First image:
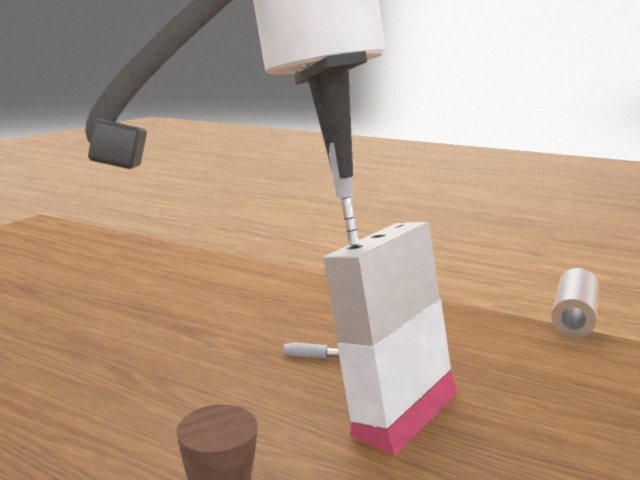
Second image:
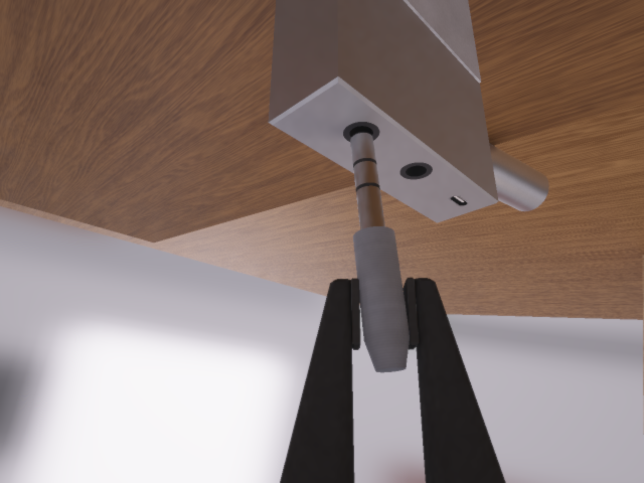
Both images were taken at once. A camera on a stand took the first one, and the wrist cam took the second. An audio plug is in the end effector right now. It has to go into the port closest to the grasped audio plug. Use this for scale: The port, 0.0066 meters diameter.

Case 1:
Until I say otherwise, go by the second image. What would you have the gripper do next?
Swing the audio plug's rear end 4° to the left, pivoting on its tip. Then push it straight in.
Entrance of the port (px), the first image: (354, 247)
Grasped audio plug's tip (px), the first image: (354, 245)
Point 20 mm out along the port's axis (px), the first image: (349, 215)
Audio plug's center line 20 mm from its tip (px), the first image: (348, 213)
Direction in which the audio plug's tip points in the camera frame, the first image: [0.19, 0.98, 0.10]
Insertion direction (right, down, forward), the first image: [0.17, 0.97, 0.17]
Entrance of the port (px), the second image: (361, 133)
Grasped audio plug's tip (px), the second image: (361, 136)
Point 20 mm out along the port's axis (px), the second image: (363, 196)
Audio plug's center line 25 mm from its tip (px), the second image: (371, 217)
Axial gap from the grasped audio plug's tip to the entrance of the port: 1 mm
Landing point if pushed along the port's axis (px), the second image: (361, 133)
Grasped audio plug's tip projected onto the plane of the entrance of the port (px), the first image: (354, 247)
